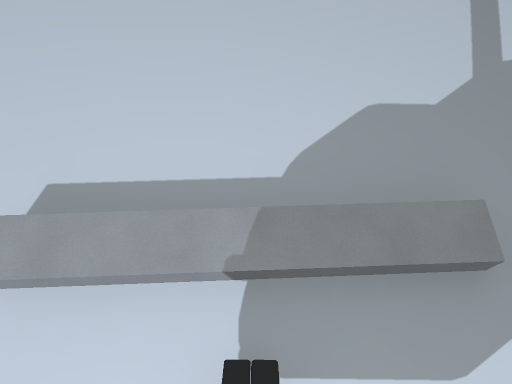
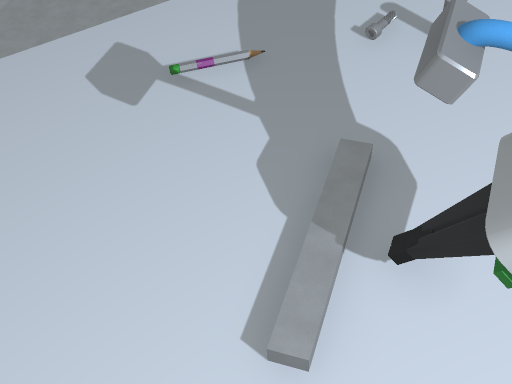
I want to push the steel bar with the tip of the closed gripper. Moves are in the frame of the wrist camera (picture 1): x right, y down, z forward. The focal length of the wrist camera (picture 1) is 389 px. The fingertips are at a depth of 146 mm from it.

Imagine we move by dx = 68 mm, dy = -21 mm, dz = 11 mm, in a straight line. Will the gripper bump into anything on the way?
No.
